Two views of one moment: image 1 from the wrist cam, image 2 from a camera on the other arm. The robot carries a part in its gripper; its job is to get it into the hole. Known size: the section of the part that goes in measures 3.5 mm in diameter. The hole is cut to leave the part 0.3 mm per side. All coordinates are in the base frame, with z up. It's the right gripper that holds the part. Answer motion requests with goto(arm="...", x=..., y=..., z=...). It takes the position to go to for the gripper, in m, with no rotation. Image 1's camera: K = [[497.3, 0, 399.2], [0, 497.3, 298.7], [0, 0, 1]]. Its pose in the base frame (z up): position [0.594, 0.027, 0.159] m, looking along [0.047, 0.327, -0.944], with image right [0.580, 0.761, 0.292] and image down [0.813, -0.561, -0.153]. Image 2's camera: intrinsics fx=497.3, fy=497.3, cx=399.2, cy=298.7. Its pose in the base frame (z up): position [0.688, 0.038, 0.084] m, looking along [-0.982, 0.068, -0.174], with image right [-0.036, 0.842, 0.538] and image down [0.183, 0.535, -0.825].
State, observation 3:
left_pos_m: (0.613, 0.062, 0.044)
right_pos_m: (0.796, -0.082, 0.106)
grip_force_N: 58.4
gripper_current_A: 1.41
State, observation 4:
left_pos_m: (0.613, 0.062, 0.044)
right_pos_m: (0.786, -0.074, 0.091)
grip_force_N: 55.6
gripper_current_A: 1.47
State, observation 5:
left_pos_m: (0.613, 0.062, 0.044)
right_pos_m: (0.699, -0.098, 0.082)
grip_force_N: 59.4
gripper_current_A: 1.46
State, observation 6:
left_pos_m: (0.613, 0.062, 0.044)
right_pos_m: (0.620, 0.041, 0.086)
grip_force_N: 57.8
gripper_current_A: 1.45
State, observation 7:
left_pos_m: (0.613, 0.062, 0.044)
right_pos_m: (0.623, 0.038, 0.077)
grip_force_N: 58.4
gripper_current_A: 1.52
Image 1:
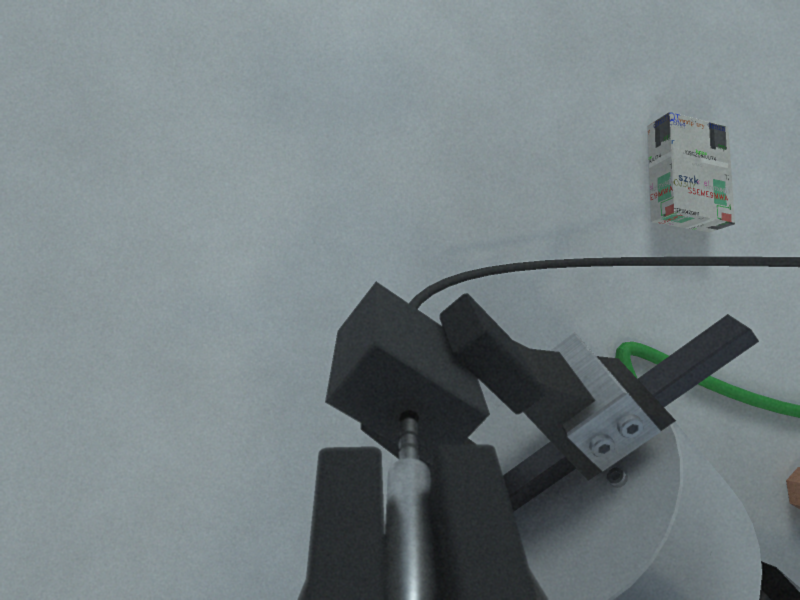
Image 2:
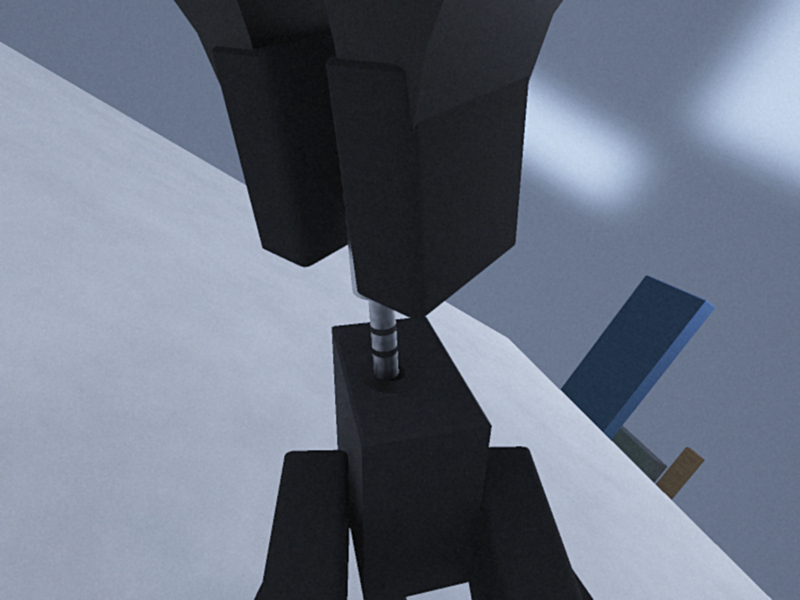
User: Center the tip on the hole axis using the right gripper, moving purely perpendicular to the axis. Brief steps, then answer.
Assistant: Now at (0.623, 0.038, 0.077)
Move by (-0.001, 0.001, 0.001)
x: 0.623 - 0.001 = 0.622
y: 0.038 + 0.001 = 0.039
z: 0.077 + 0.001 = 0.078
Answer: goto(arm="right", x=0.622, y=0.039, z=0.078)
